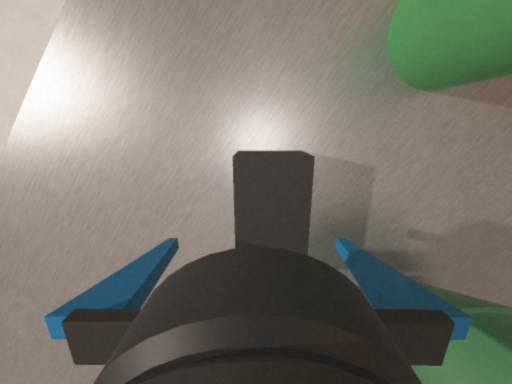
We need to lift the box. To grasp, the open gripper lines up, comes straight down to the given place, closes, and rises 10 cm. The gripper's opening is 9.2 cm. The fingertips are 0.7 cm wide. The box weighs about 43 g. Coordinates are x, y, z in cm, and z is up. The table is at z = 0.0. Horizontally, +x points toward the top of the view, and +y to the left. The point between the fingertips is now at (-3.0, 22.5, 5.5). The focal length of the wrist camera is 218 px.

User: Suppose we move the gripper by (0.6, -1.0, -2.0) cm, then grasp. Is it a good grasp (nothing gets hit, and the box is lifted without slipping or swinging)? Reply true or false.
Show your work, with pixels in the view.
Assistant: Open fingertips: (202, 220) and (341, 220)
Their height above the table: 3.5 cm
Way in: clear.
The fingers overlap it by 0.6 cm from their tips.
Width at the pads: 4.7 cm
Once gripped, the pads press on it head-on.
Weight: about 43 g
Center of mass: (270, 213), 0.2 cm horizontally from the middle of where it's gripped
The pads can hold that.
Answer: true

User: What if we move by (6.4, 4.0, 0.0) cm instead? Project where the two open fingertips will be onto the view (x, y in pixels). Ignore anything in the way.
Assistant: (86, 128) and (269, 128)

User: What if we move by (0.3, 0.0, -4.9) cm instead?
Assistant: (199, 208) and (315, 208)
